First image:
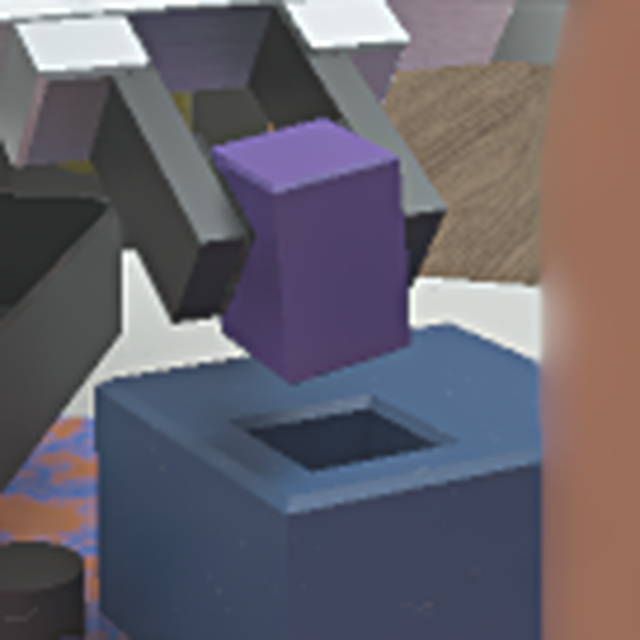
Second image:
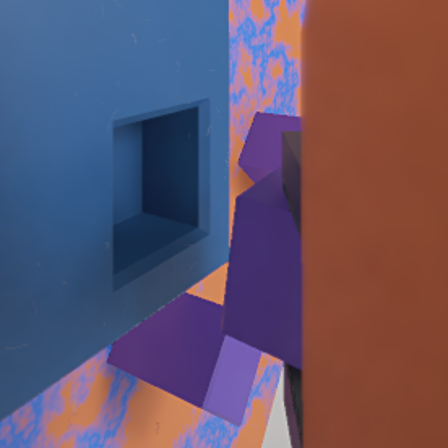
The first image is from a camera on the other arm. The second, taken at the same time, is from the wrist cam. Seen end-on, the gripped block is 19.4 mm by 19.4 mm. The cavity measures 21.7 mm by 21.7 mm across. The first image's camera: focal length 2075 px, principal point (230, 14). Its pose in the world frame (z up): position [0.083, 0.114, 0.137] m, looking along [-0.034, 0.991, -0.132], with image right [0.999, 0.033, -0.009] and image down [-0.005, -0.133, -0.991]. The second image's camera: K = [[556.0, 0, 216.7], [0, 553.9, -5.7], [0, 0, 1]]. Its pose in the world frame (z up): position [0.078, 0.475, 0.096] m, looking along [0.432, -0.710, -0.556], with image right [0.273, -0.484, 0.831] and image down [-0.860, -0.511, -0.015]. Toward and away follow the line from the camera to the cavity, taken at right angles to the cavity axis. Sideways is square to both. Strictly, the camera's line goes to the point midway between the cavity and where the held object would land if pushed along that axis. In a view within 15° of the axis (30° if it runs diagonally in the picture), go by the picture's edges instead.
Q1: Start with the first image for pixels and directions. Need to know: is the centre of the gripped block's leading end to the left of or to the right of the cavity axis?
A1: left

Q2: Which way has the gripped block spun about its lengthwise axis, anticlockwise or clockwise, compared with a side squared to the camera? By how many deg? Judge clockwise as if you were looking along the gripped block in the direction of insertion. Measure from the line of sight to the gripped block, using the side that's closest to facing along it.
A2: anticlockwise, 28 degrees

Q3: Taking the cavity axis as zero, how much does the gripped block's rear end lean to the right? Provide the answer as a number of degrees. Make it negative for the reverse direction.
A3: -4

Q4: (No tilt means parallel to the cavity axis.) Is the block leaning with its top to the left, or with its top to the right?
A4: Top to the left

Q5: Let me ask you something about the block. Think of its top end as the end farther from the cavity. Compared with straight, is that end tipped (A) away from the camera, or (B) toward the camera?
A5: B

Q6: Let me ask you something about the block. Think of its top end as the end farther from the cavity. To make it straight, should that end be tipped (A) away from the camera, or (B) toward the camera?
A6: A

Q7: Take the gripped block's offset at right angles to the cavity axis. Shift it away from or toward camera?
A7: Away

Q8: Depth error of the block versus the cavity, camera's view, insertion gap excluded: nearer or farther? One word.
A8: nearer

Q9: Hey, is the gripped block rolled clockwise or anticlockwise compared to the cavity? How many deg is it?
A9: 0 degrees
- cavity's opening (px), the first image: (342, 431)
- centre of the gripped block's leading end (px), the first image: (315, 343)
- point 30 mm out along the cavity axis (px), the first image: (342, 225)
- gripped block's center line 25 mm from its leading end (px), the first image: (302, 175)
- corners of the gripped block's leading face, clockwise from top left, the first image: (228, 338), (337, 305), (405, 348), (291, 385)
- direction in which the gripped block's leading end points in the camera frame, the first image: [0.08, 0.96, 0.28]
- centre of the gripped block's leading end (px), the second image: (255, 236)
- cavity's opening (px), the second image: (166, 183)
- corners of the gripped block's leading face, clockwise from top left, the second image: (235, 197), (283, 163), (270, 268), (220, 323)
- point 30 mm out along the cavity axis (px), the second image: (344, 223)
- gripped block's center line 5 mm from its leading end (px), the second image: (285, 247)
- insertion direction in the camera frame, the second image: [-0.83, 0.02, 0.56]
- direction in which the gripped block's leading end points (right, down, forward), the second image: [-0.88, -0.12, 0.47]
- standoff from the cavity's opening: 14.6 mm
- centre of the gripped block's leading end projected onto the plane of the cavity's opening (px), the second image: (178, 216)
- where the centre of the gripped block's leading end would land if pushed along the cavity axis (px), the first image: (315, 444)

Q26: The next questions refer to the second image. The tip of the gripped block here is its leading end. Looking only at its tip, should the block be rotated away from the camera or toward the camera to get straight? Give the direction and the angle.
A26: Away from the camera, 8°

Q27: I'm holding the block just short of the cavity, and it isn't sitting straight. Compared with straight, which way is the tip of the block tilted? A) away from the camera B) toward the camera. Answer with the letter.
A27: B
